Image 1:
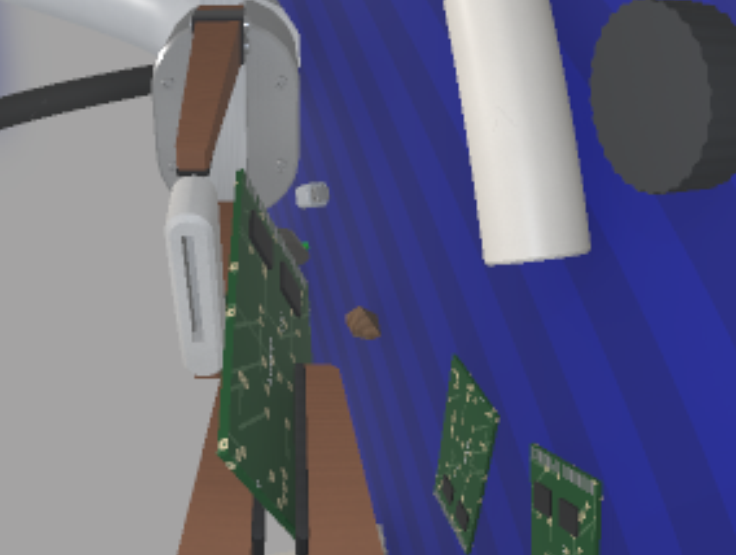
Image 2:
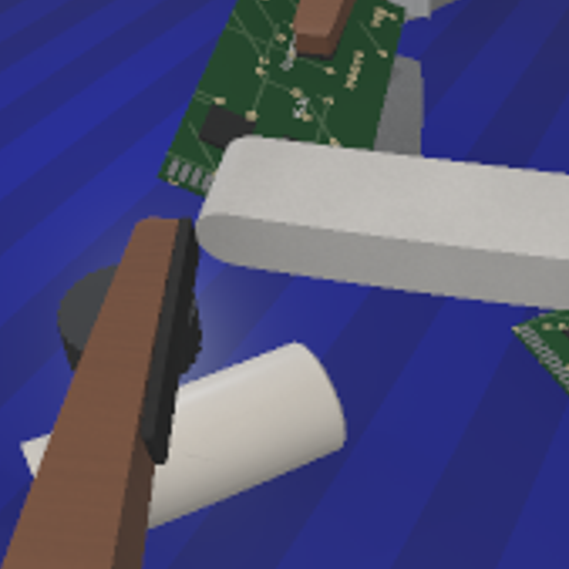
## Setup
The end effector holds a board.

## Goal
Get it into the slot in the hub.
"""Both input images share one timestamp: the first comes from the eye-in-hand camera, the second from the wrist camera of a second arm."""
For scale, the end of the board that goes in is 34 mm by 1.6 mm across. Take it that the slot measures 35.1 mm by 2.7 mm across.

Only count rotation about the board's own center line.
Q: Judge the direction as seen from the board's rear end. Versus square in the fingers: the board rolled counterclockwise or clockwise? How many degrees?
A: counterclockwise, 24°
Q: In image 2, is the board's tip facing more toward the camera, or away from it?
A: toward
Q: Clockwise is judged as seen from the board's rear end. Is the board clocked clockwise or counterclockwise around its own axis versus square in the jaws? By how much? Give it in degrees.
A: counterclockwise, 24°
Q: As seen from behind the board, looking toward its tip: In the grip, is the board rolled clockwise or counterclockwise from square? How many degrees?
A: counterclockwise, 24°
